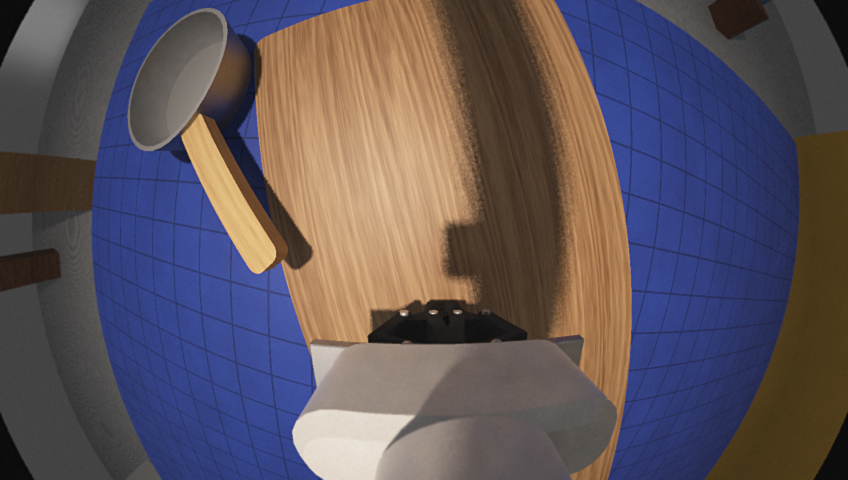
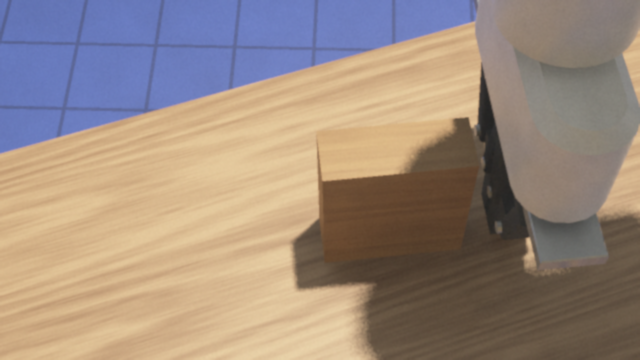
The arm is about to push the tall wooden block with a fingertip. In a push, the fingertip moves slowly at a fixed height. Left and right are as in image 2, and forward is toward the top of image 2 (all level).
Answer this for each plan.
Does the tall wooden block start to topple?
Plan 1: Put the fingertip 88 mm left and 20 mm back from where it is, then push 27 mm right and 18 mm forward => No.
